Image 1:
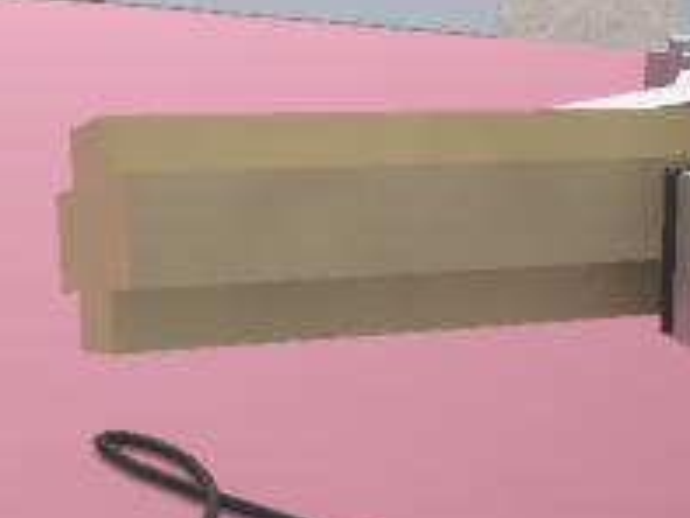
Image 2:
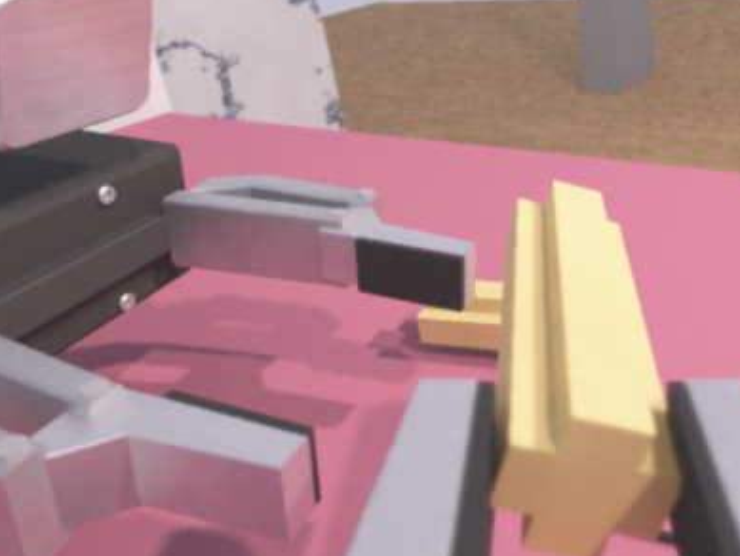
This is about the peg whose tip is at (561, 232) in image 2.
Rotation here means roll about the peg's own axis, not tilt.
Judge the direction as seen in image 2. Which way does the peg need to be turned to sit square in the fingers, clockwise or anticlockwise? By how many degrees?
anticlockwise, 16 degrees
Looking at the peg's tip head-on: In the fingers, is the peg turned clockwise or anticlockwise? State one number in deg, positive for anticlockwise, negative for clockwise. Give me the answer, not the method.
16
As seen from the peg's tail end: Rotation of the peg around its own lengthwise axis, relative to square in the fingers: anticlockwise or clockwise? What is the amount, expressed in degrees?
clockwise, 16 degrees
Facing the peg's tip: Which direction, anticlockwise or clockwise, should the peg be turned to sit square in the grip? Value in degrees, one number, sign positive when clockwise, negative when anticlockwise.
16
